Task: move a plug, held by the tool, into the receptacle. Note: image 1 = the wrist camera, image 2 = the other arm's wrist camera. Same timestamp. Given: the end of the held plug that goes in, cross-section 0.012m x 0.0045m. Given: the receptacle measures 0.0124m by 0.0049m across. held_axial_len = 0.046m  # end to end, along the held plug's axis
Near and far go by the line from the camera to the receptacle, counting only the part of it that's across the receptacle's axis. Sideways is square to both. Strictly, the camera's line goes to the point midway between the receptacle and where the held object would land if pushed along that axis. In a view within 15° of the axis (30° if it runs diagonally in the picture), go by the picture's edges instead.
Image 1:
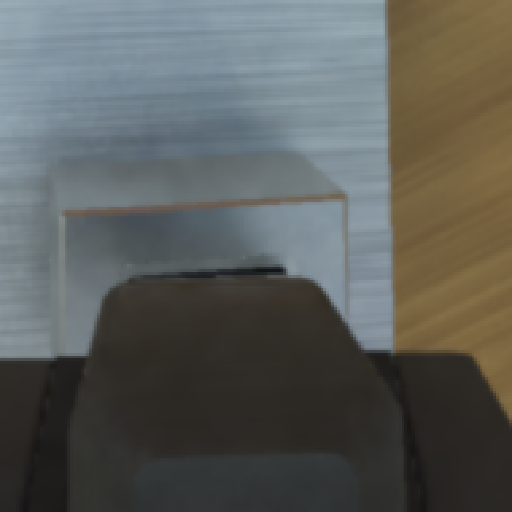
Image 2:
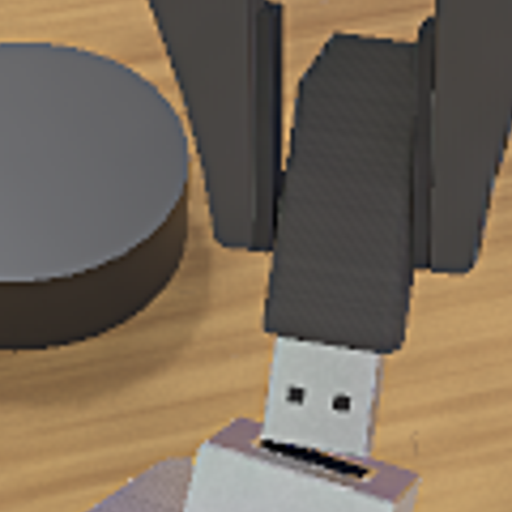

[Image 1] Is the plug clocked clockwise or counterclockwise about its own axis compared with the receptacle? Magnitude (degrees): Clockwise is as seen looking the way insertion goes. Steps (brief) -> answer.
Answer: Across its tip, its midline runs from [130, 310] to [288, 305]
Matched to the receptacle, that would run from [130, 311] to [288, 304]
So it's rolled about 1° clockwise
Final answer: Clockwise, 1 deg

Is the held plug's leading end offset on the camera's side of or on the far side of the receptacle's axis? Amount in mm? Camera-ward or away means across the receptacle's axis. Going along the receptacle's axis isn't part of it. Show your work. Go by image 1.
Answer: Image 1: tip at [209, 307], receptacle at [208, 303]
Image 2: tip at [315, 448], receptacle at [314, 457]
Let g be the gap along the axis, d the offset away from image 1's camera, and s the offset to the right in image 1
s ≈ 0.0 mm
In image 1 it looks 0.3 mm out along the axis: 0.34 g + 0.94 d = 0.3
In image 2 it looks 1.1 mm out along the axis: 0.96 g - 0.26 d + 0.08 s = 1.1
Solving: g = 1.1 mm, d = -0.1 mm
Final answer: Camera's side, 0.1 mm

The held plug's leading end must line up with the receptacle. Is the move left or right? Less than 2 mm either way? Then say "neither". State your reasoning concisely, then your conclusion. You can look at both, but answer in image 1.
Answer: Tip at [209, 307], receptacle at [208, 303]
Gap along the axis ≈ 1.1 mm
Pushed straight in, it lands at [207, 303]
Its miss has a component of 0.6 px left
Scale that way ≈ 13.36 px/mm
Offset = 0.6 / 13.36 = 0.0 mm
Final answer: neither

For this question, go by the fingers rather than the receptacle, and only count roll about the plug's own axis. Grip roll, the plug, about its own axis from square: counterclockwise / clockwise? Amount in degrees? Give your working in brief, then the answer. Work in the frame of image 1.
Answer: Across its tip, its midline runs from [130, 310] to [288, 305]
Square in the fingers, that would run from [130, 309] to [288, 305]
So it's rolled about 0°
Final answer: 0 deg

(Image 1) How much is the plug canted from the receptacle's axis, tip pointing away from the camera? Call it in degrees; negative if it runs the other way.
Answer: 10

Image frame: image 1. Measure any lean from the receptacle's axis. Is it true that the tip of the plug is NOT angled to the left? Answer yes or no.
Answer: yes

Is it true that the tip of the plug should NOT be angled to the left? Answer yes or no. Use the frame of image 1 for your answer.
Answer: no
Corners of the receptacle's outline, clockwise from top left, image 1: [126, 276], [286, 264], [287, 330], [127, 343]
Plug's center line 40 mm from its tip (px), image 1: [237, 473]
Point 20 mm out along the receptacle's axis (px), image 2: [358, 288]
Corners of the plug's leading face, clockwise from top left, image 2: [259, 440], [269, 437], [371, 455], [363, 459]
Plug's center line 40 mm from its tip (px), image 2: [369, 94]
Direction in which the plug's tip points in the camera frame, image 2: [-0.15, 0.99, 0.04]
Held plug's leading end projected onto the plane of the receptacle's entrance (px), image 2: [313, 457]
